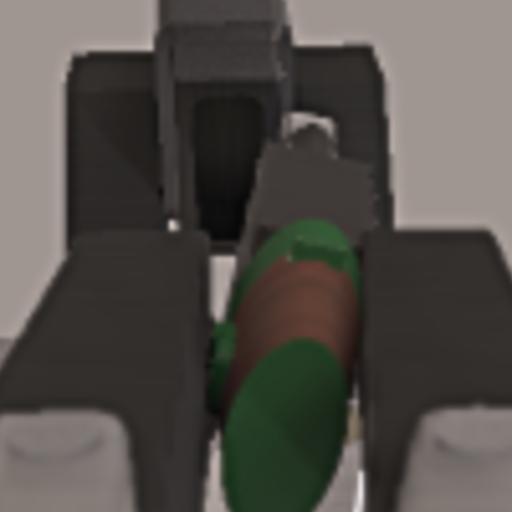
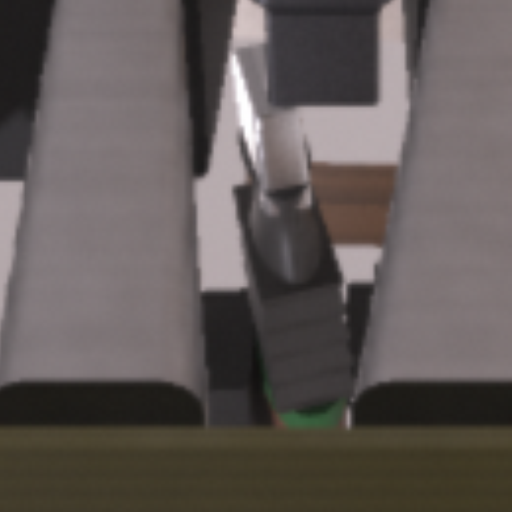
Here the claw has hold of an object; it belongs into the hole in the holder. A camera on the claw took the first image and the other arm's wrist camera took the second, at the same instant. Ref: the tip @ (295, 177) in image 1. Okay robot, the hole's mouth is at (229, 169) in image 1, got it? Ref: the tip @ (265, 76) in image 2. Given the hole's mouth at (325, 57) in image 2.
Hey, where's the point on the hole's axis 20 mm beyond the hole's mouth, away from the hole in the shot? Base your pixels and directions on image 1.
(235, 259)
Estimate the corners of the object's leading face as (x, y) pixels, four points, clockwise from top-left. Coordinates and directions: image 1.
(285, 110), (335, 122), (305, 241), (257, 230)
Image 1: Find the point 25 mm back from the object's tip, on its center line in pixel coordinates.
(291, 280)
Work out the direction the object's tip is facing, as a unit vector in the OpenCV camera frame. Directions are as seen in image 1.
[0.01, -0.45, 0.89]
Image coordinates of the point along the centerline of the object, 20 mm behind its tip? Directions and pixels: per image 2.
(285, 231)
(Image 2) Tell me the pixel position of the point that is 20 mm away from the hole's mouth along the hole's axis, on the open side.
(327, 222)
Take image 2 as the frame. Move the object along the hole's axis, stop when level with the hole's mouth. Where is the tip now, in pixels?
(264, 58)
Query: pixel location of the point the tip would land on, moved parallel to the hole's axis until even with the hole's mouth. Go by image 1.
(294, 169)
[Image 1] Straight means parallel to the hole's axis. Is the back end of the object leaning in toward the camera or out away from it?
toward
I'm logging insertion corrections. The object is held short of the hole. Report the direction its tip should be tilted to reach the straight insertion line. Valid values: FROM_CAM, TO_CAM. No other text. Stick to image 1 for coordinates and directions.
TO_CAM
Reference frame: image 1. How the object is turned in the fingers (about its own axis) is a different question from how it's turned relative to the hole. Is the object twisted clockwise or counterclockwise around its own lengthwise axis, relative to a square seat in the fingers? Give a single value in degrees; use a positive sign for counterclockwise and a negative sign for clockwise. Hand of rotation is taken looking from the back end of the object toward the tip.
-14.2
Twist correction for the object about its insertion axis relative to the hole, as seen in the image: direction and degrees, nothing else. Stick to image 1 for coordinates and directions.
counterclockwise 14.2°
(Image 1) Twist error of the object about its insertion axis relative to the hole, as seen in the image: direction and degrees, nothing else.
clockwise 14.2°
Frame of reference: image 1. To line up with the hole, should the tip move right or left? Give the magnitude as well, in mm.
left, 5.9 mm
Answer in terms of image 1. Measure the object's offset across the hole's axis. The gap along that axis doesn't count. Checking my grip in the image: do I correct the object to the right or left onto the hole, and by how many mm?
Left, 5.9 mm
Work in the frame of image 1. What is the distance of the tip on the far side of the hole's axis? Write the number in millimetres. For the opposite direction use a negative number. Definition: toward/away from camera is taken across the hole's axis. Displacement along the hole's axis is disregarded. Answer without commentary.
0.7
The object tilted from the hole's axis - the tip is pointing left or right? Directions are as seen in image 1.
right
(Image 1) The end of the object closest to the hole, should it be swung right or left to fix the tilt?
It should be swung left.
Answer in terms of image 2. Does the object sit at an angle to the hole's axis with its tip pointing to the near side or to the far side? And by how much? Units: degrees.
near side, 3.1°
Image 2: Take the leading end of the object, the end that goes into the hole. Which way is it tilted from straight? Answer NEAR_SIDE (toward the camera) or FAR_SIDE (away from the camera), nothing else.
NEAR_SIDE
